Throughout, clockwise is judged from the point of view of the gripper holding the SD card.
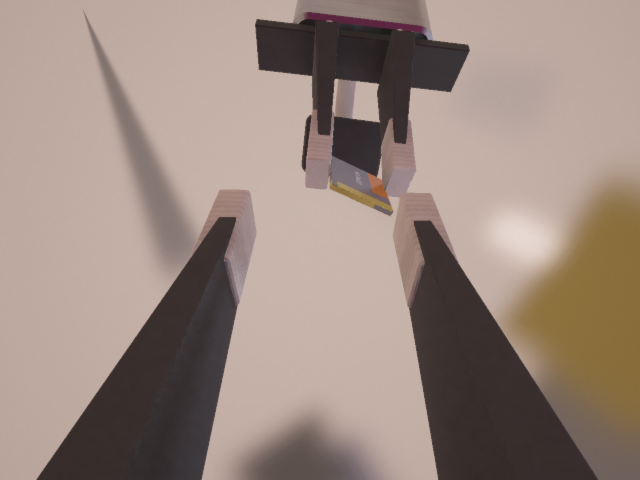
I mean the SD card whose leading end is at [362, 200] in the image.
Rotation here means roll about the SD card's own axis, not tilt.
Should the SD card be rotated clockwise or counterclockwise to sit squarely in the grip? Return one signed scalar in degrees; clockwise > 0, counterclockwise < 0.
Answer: 19.5
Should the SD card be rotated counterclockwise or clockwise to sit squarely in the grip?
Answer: Clockwise
